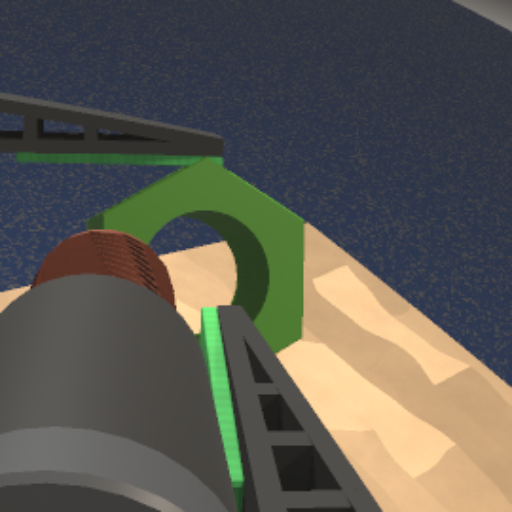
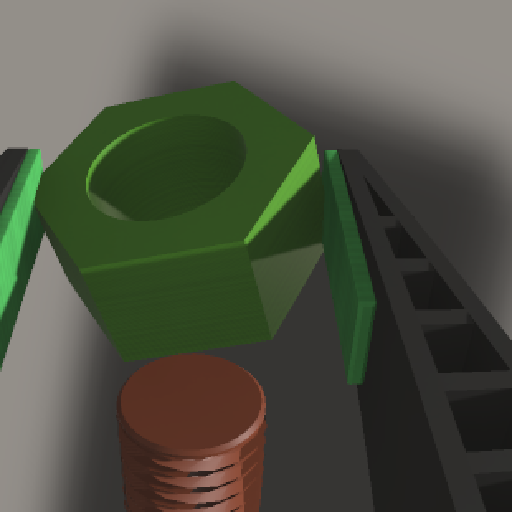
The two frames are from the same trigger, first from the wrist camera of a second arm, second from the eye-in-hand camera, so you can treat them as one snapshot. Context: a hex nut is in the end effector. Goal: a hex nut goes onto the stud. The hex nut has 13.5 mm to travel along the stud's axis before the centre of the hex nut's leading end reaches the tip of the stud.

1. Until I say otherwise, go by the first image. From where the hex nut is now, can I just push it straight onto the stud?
Not yet. Tilt the hex nut's back end 11° right and 13° toward the top of the picture, pivoting on its leading end. Move the hex nut 18.3 mm left. Then guide it straight on.
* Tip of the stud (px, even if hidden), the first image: (103, 295)
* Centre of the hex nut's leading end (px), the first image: (205, 277)
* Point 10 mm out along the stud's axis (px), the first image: (104, 281)
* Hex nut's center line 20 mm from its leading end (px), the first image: (179, 276)
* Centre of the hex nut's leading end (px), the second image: (197, 261)
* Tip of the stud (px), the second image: (190, 398)
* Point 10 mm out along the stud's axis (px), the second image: (190, 349)
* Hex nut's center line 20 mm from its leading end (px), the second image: (165, 166)
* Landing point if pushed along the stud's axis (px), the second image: (197, 326)
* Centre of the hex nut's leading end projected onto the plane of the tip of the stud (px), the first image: (211, 295)
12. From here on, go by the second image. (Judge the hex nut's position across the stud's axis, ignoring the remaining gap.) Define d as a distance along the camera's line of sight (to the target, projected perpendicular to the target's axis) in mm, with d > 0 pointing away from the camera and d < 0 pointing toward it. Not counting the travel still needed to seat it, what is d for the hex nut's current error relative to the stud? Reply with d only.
18.3
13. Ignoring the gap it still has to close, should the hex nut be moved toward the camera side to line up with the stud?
Yes
